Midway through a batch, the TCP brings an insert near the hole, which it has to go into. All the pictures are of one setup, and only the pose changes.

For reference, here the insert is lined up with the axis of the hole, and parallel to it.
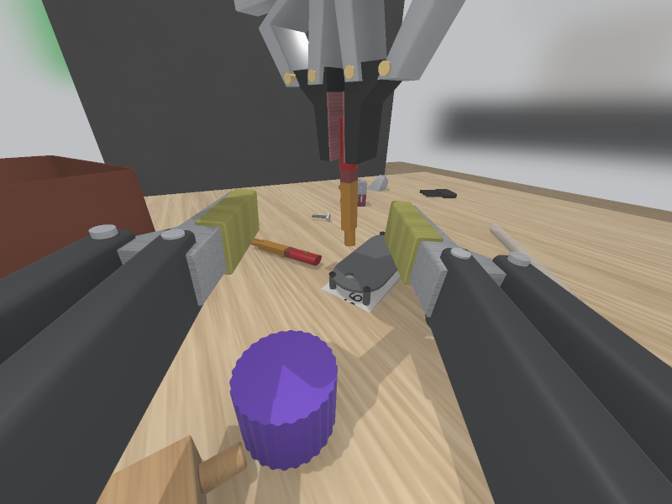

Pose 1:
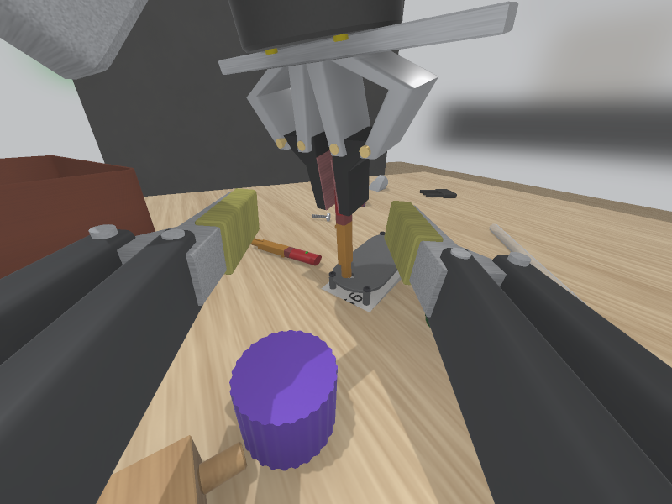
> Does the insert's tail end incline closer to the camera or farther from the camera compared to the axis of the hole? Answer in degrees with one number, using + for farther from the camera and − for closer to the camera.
-0.2

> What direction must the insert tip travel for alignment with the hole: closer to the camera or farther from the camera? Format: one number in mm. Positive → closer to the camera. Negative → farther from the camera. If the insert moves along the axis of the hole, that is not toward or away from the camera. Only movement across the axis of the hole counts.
-1.2

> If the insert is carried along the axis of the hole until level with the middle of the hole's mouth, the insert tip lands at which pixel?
(345, 276)

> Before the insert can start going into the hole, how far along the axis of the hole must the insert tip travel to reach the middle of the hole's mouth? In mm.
0.5 mm

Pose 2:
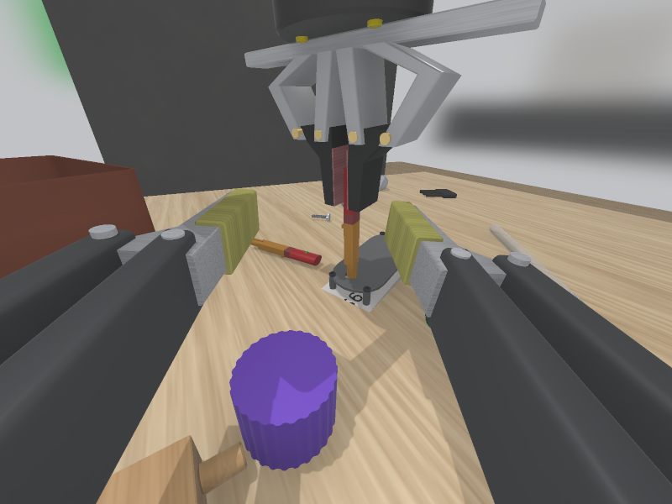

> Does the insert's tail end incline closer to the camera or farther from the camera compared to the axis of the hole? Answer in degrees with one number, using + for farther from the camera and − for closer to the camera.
0.0

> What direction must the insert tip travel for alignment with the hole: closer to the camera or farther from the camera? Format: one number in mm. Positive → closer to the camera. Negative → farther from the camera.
-3.5

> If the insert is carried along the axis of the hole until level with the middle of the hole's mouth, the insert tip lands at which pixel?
(351, 278)

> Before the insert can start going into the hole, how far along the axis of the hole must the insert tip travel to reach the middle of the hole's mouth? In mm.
2.0 mm

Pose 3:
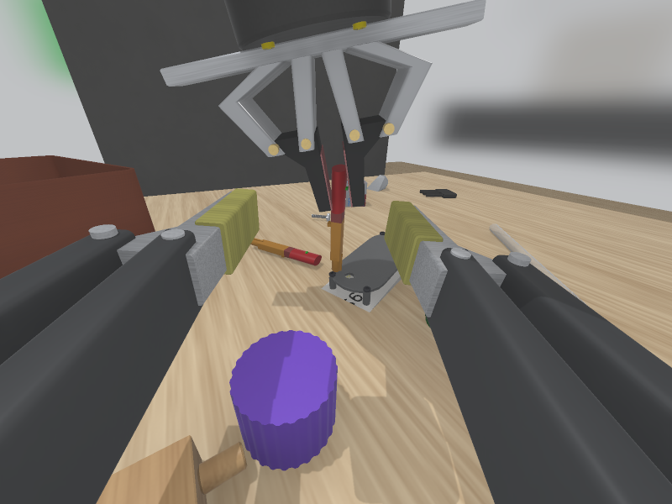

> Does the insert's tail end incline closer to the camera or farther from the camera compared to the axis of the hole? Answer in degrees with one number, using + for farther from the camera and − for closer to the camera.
-5.8

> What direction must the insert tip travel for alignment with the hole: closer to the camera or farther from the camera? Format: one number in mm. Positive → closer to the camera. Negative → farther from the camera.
4.1

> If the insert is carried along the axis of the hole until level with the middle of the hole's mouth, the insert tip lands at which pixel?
(336, 271)

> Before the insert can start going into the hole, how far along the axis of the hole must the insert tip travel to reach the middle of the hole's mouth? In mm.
2.1 mm

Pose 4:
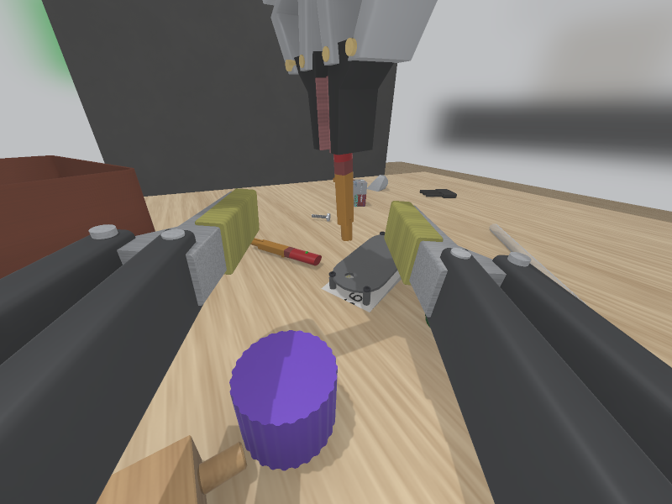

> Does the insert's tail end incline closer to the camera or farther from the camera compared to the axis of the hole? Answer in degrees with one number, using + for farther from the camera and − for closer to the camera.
-1.8

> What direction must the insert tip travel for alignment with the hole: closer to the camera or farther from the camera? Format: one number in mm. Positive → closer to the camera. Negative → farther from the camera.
-2.6

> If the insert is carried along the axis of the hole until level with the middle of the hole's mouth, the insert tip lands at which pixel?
(346, 277)

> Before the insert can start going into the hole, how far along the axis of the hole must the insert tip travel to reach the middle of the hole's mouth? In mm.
30.0 mm

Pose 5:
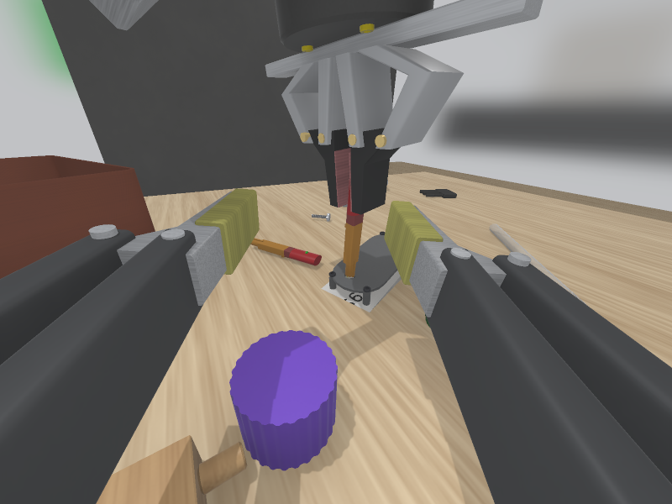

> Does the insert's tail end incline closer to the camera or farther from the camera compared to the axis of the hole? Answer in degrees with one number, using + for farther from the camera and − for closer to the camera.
-2.6

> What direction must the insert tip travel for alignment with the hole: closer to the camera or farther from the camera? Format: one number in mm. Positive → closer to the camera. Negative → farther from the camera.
0.1

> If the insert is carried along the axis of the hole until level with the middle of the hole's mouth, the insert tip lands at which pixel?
(349, 275)

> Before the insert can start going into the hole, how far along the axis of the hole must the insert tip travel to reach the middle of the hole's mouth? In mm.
0.7 mm

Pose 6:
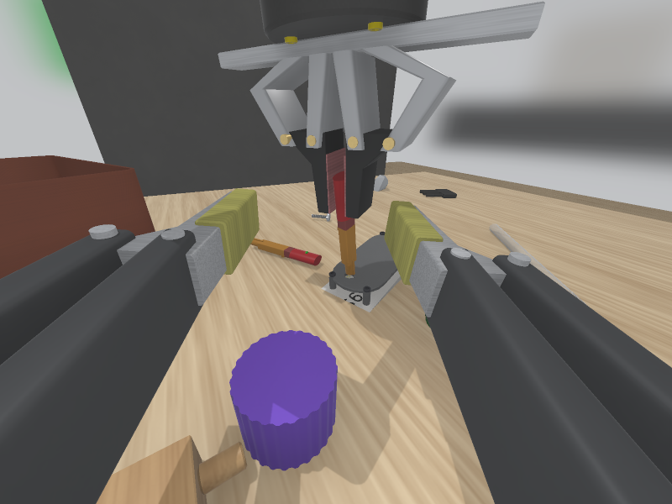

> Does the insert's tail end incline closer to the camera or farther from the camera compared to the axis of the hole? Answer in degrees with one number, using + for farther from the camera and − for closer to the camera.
-11.2

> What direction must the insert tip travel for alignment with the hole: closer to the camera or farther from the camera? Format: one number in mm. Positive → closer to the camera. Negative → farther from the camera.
1.3

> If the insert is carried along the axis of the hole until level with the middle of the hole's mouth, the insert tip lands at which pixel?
(349, 274)

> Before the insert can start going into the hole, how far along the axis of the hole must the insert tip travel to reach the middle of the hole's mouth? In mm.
1.6 mm

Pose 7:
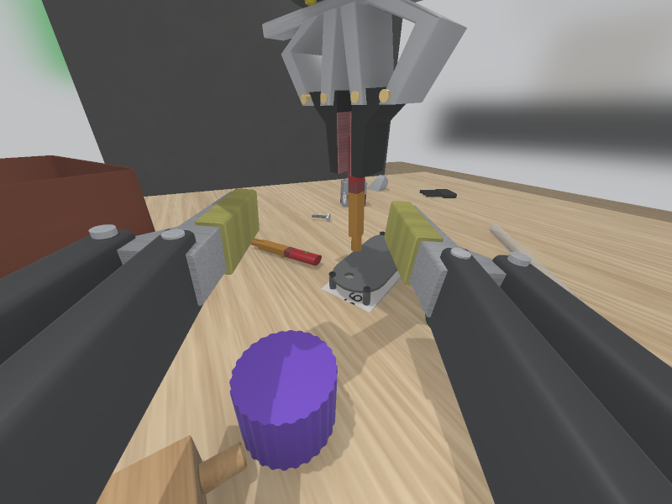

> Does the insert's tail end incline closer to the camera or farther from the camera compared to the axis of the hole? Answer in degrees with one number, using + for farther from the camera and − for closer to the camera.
0.0

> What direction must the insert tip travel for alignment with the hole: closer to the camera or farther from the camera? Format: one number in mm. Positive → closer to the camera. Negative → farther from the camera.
7.1

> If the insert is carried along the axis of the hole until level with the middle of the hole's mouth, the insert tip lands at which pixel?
(355, 269)

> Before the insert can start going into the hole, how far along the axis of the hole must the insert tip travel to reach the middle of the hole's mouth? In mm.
16.4 mm
